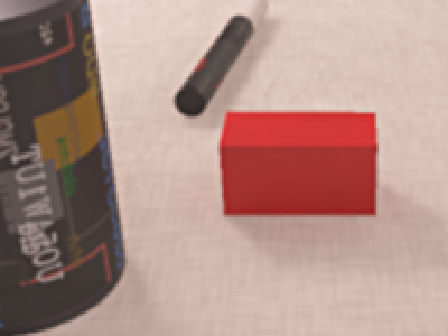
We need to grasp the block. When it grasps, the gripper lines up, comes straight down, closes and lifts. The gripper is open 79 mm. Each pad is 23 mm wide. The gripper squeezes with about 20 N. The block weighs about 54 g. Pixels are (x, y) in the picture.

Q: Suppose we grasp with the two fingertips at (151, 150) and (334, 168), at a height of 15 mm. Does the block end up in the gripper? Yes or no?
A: No
